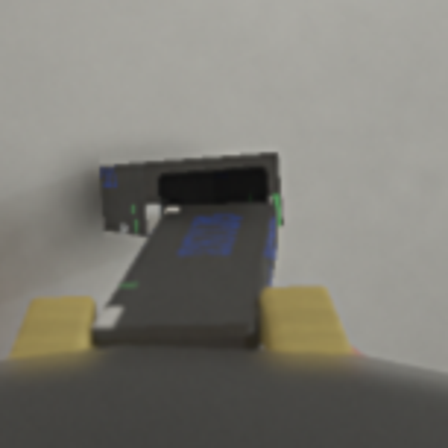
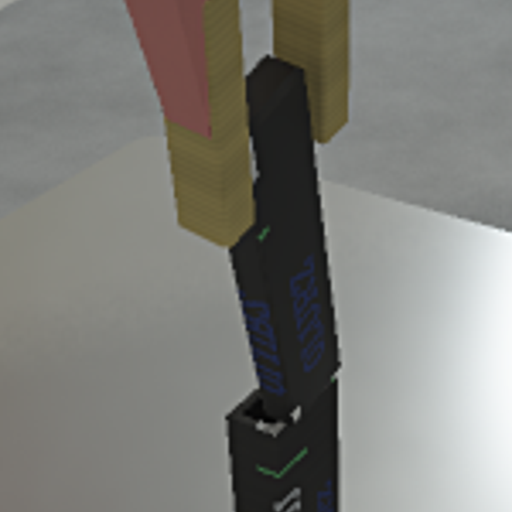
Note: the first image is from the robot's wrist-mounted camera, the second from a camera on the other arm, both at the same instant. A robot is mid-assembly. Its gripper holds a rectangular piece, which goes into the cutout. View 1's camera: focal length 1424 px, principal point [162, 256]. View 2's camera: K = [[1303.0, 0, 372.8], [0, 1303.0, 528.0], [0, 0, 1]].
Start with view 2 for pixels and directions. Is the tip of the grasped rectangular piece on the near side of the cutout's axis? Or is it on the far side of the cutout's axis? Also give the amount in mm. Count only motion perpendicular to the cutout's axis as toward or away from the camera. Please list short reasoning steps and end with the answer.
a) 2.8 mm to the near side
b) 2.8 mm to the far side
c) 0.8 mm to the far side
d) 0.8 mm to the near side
View 2: leading end at [303, 391], cutout at [282, 396]
View 1: leading end at [222, 226], cutout at [214, 194]
Let g be the gap along the axis, d the offset away from view 2's camera, and s the offset to the right in view 2
s ≈ 4.3 mm
In view 2 it looks 0.8 mm out along the axis: 0.81 g + 0.58 d - 0.01 s = 0.8
In view 1 it looks 5.1 mm across the axis (down is positive): -0.65 d + 0.76 s = 5.1
Solving: g = 3.1 mm, d = -2.8 mm
Answer: a
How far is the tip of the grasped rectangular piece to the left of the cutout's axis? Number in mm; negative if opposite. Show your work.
Leading end at [303, 391], cutout at [282, 396]
Gap along the axis ≈ 3.1 mm
Pushed straight in, it lands at [304, 403]
Its miss has a component of 21.1 px right
Scale that way ≈ 4.87 px/mm
Offset = 21.1 / 4.87 = 4.3 mm
Answer: -4.3
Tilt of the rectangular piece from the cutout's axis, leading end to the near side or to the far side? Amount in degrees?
far side, 20°
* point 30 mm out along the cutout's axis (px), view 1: [265, 195]
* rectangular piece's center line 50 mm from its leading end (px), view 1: [194, 298]
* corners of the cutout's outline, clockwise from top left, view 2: [241, 413], [291, 369], [322, 379], [273, 425]
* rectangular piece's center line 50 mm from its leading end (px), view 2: [275, 225]
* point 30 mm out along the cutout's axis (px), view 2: [275, 268]
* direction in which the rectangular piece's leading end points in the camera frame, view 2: [0.05, 0.47, 0.88]
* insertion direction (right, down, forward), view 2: [0.00, 0.75, 0.66]
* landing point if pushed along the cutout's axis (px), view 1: [217, 225]
